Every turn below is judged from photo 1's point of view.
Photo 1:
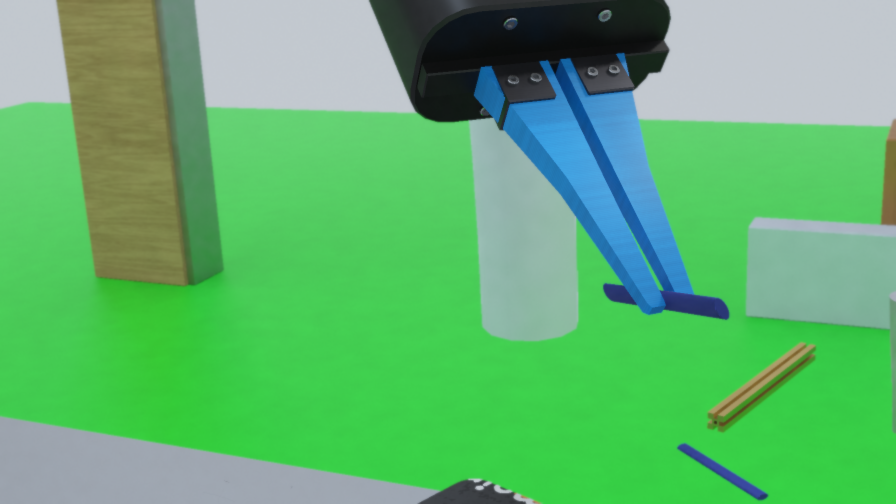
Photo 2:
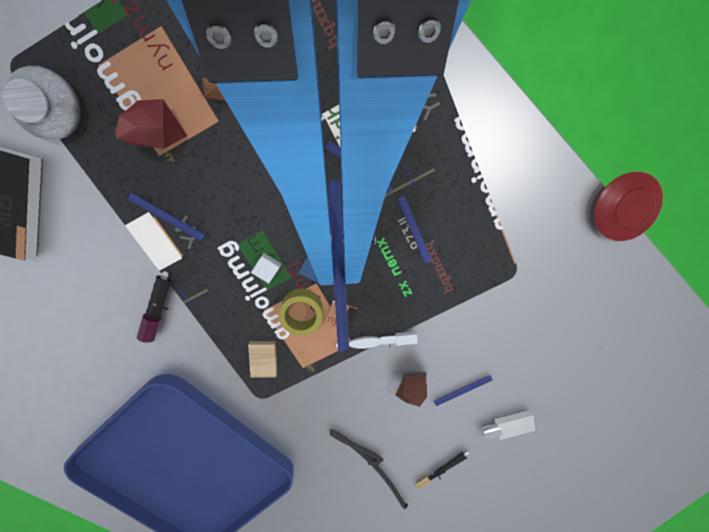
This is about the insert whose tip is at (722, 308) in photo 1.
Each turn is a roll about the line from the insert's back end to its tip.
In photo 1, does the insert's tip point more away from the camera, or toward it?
Toward
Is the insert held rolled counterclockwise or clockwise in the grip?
Counterclockwise
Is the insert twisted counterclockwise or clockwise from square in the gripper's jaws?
Counterclockwise
